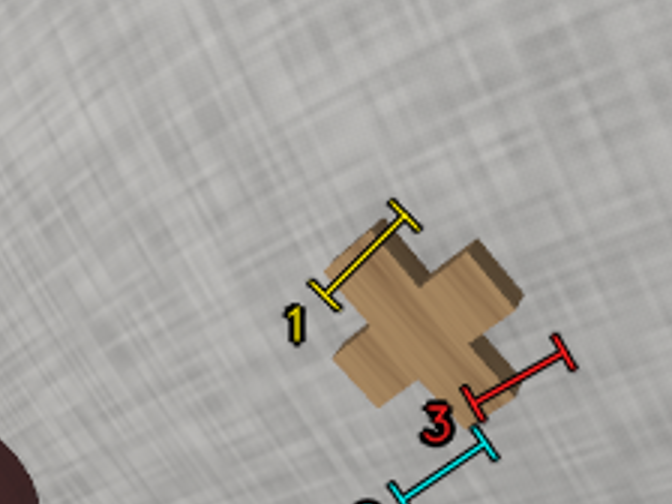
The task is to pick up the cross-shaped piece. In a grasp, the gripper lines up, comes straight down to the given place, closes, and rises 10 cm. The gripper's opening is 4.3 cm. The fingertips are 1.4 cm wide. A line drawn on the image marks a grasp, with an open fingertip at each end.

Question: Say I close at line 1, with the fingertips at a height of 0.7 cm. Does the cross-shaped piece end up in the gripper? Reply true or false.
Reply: true
